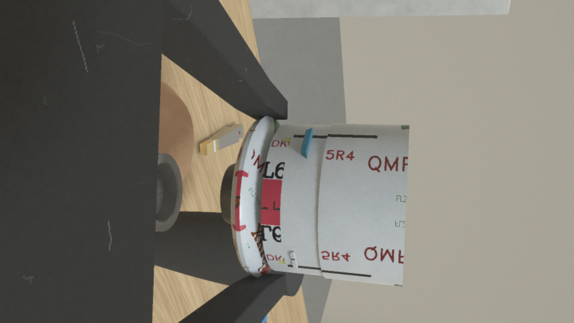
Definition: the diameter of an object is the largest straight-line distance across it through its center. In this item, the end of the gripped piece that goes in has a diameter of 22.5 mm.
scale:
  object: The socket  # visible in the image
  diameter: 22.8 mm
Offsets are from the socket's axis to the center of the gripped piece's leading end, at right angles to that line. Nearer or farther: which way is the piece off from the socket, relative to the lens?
Nearer
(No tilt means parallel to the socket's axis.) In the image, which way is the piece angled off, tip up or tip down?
Tip up
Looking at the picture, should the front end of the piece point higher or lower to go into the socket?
lower
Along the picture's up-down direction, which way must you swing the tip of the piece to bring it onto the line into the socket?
Downward
